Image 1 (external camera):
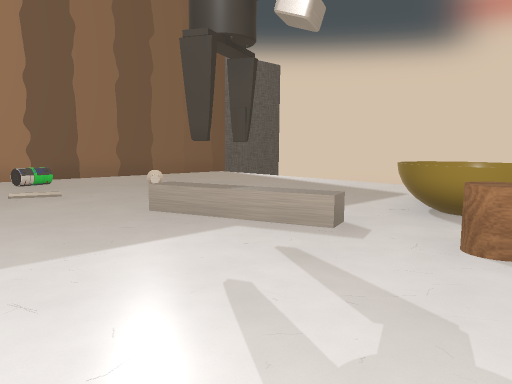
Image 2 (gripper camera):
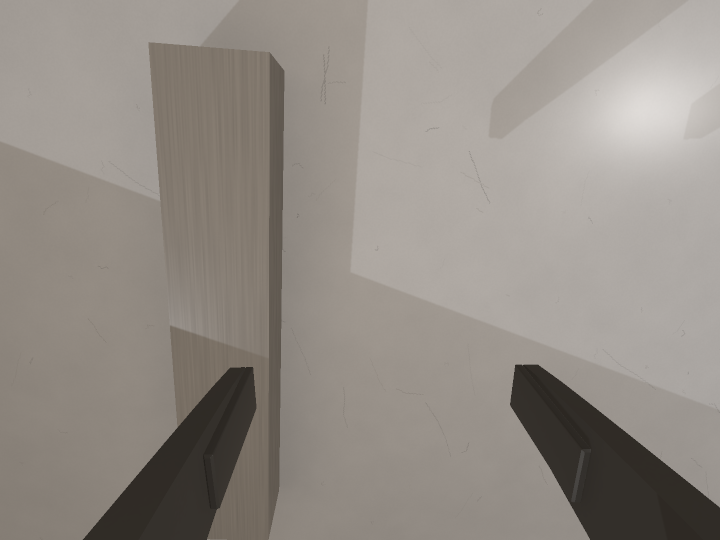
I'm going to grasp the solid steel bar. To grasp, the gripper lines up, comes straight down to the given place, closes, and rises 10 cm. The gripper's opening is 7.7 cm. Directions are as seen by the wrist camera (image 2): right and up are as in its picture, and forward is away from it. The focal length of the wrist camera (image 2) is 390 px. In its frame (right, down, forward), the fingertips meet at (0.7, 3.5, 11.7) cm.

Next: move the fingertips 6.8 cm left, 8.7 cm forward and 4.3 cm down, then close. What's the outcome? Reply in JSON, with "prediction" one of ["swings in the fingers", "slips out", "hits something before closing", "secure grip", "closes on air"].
{"prediction": "swings in the fingers"}

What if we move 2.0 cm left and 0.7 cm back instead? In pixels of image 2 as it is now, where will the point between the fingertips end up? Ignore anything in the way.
(315, 392)

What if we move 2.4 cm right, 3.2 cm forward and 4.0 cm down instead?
(441, 467)
